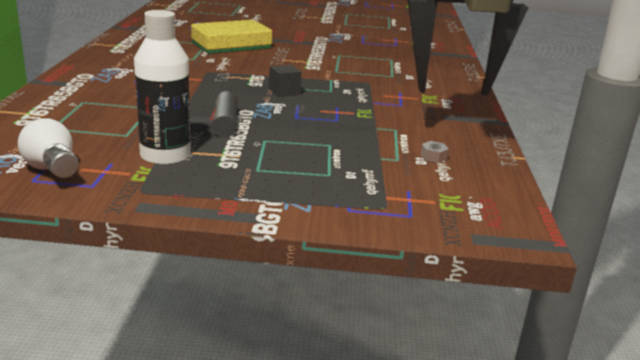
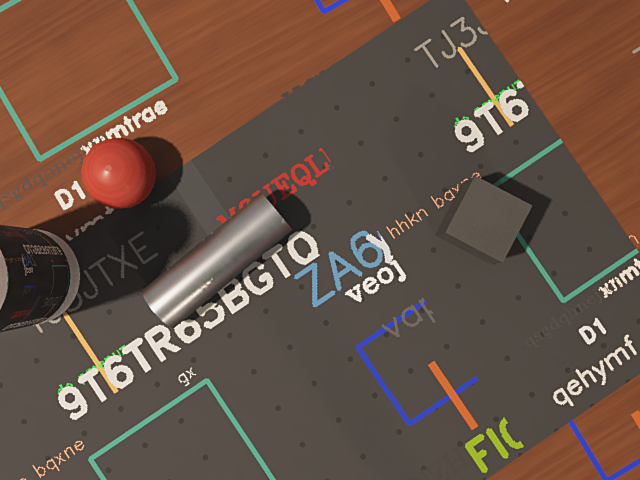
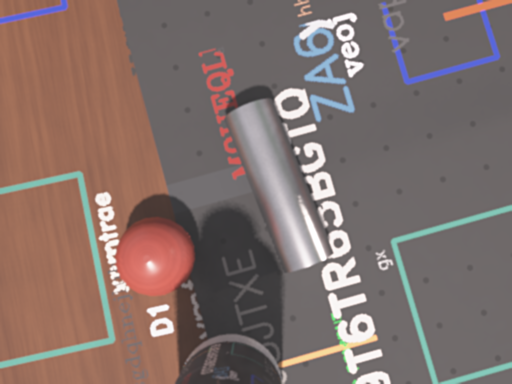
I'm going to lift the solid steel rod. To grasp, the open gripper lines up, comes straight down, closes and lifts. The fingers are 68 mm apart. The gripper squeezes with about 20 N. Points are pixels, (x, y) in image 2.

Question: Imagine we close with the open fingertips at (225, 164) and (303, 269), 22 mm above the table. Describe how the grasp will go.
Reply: It slips out of the fingers as they lift.
